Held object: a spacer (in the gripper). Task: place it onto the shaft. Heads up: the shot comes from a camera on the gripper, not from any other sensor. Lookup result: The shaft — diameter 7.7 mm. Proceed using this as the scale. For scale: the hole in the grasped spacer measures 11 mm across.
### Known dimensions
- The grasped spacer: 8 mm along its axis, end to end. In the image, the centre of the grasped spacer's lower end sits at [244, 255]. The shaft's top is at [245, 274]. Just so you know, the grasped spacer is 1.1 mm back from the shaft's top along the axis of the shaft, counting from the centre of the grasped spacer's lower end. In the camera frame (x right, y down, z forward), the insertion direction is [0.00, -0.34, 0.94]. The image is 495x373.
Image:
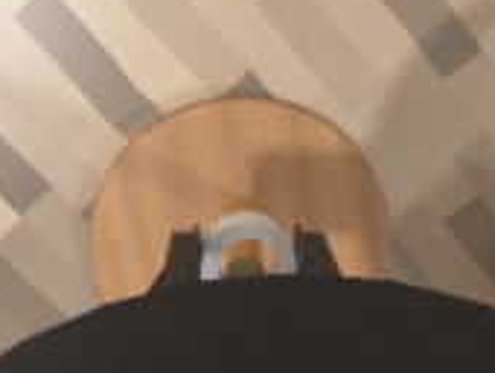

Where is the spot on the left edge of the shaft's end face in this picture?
[225, 276]

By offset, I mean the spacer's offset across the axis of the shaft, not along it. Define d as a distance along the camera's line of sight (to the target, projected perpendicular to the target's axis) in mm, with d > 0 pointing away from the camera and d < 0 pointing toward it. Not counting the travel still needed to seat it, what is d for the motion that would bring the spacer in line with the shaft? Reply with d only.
4

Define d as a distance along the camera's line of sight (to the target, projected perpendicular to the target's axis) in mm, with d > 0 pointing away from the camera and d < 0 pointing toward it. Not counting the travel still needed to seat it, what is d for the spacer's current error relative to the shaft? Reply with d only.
-4

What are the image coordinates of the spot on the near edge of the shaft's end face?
[243, 255]

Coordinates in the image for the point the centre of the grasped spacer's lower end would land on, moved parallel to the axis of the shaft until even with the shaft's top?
[244, 253]

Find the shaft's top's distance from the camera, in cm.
18.4 cm

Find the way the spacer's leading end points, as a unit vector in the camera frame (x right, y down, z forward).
[-0.06, -0.28, 0.96]

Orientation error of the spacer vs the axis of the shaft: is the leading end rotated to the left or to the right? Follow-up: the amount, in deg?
Left, 4°

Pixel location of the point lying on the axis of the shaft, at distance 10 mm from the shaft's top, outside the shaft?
[246, 294]
